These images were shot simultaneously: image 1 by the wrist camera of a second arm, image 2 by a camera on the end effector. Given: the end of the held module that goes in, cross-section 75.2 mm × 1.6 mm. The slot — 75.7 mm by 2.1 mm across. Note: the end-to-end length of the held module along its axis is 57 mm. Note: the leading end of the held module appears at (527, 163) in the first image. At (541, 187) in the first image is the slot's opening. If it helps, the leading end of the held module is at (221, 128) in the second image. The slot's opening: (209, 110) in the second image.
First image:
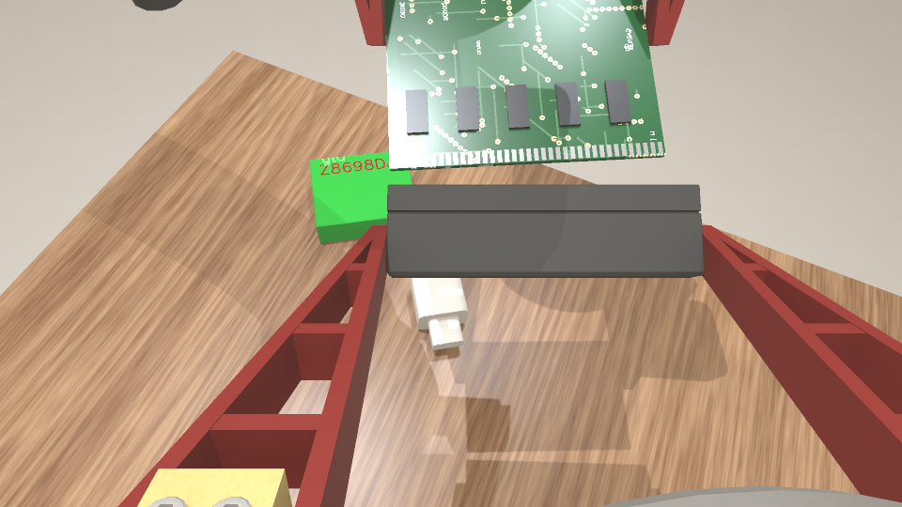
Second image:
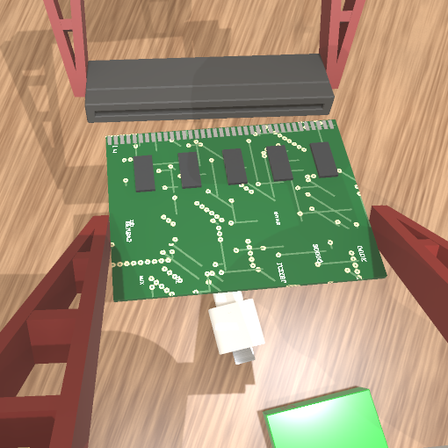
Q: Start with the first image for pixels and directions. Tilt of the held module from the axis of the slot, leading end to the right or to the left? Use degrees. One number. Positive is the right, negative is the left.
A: 4

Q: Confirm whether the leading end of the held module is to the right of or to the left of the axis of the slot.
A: Left

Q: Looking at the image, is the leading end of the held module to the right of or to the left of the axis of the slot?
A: Left

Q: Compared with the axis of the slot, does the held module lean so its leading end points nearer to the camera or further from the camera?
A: Nearer

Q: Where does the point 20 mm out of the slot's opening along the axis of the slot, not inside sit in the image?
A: (539, 116)

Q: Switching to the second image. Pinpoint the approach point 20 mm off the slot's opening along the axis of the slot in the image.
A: (215, 154)

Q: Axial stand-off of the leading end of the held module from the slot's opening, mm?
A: 7.2 mm

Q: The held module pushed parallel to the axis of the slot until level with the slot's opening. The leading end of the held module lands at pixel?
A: (219, 113)

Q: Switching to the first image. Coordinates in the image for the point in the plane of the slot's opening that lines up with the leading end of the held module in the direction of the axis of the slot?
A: (528, 189)
